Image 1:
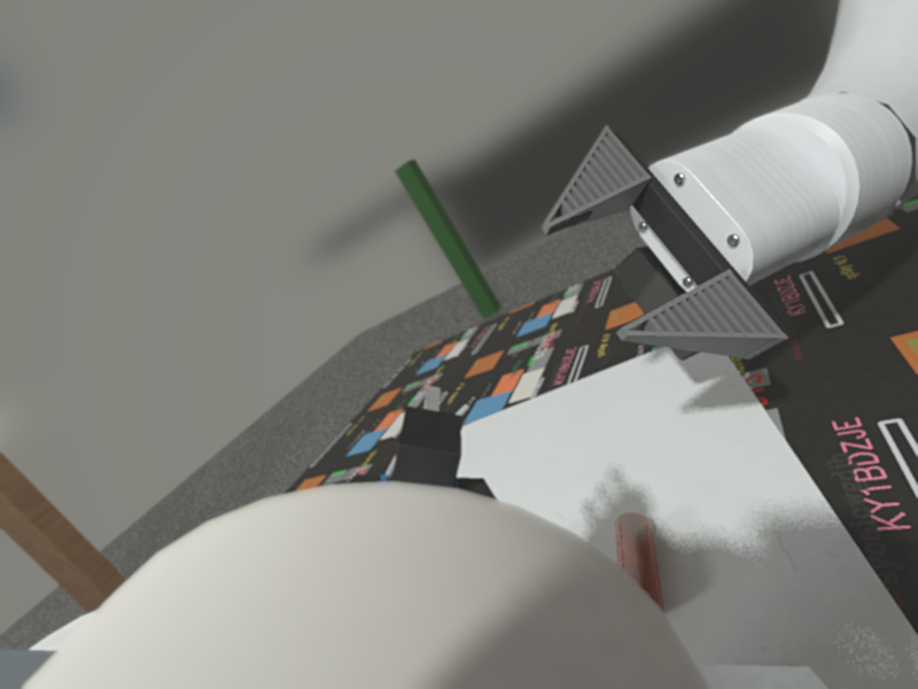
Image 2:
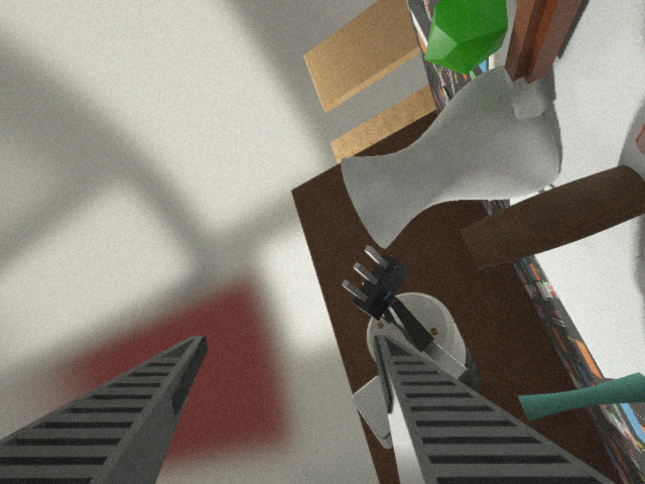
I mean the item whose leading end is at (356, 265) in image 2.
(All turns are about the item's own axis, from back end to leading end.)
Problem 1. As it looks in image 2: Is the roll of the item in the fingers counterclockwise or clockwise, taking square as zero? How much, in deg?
Counterclockwise, 8.7°
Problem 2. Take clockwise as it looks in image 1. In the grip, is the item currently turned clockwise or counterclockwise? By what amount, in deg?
Clockwise, 8.7°
